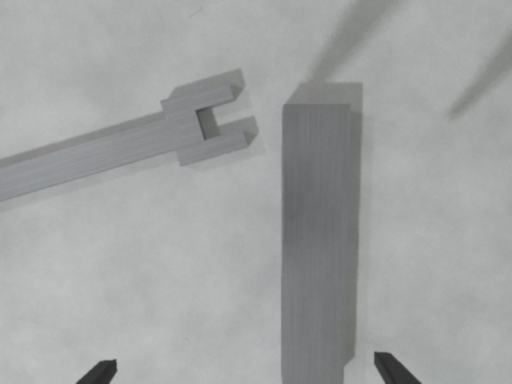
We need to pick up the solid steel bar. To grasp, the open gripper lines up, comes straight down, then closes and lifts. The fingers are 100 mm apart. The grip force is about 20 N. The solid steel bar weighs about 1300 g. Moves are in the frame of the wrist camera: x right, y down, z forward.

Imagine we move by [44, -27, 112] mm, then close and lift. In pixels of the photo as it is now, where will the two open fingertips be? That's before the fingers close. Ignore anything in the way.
[241, 248] and [382, 244]

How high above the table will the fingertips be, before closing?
8 mm

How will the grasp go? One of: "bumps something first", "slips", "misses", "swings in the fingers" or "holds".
holds

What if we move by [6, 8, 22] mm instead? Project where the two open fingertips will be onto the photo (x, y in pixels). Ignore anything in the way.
[148, 358] and [370, 351]

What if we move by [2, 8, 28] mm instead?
[145, 352] and [357, 346]

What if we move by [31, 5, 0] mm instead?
[197, 376] and [454, 369]

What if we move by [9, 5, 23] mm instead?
[156, 350] and [376, 344]
